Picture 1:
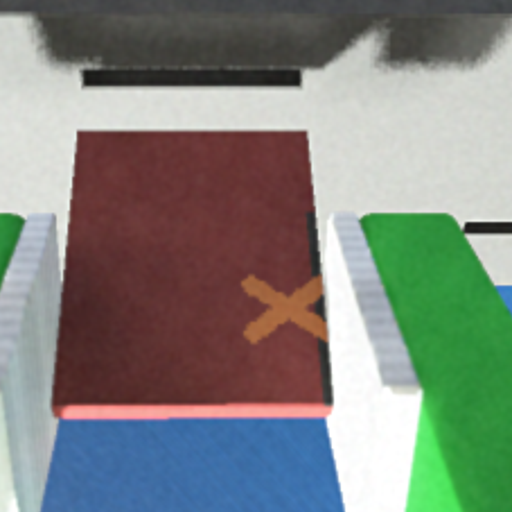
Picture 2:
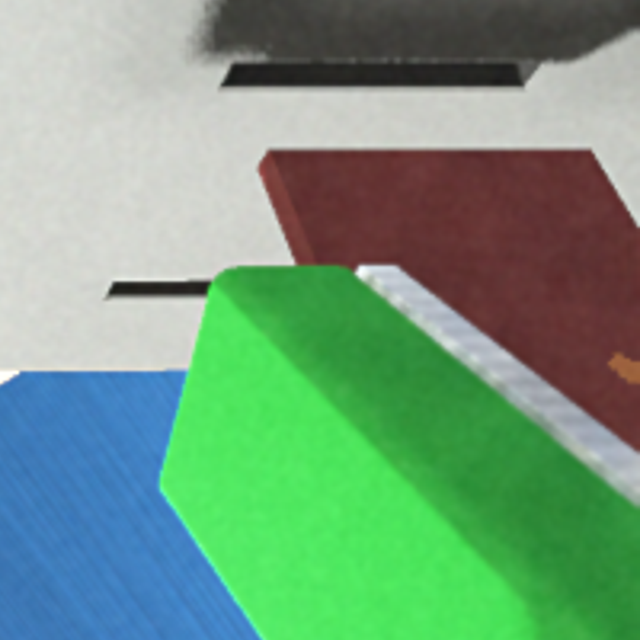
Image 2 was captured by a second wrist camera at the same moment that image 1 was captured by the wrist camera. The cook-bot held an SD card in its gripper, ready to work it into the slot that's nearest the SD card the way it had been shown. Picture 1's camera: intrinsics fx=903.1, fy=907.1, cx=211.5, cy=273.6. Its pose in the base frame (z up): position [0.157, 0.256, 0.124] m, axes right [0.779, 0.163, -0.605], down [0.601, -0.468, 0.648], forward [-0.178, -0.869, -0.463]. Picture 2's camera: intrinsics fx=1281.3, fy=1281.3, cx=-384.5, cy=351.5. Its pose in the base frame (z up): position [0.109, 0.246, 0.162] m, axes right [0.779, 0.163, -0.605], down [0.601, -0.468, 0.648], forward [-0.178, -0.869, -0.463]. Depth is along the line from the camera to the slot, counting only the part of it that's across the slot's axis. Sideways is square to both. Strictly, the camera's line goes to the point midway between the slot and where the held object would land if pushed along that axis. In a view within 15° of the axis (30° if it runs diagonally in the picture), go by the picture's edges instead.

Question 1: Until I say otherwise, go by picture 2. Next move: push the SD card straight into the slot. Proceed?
Yes. It's lined up and straight, so slide it straight in.
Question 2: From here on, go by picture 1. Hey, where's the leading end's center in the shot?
(192, 135)
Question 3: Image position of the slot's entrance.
(193, 79)
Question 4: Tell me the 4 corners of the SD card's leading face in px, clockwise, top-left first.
(77, 128), (307, 128), (305, 142), (79, 142)
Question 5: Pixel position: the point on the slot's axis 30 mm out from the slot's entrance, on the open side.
(194, 308)
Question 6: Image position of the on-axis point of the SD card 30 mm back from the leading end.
(193, 391)
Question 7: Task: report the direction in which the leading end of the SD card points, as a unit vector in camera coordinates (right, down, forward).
[-0.01, -0.82, 0.57]
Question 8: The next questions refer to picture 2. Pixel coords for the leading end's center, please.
(421, 156)
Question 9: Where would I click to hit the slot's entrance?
(381, 77)
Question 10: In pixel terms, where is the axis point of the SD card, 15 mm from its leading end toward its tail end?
(504, 319)
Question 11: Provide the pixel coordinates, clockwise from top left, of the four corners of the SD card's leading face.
(267, 146), (589, 146), (571, 166), (255, 165)
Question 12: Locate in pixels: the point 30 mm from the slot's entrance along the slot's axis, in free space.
(547, 401)
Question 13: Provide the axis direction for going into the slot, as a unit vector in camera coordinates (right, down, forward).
[-0.02, -0.82, 0.57]
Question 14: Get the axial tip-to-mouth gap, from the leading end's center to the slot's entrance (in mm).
8.5 mm
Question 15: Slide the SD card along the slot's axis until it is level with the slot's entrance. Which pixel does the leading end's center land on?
(380, 76)
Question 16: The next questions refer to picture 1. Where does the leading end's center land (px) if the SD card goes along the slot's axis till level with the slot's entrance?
(192, 79)
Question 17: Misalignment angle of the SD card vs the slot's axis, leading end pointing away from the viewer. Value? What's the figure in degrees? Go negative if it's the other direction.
0
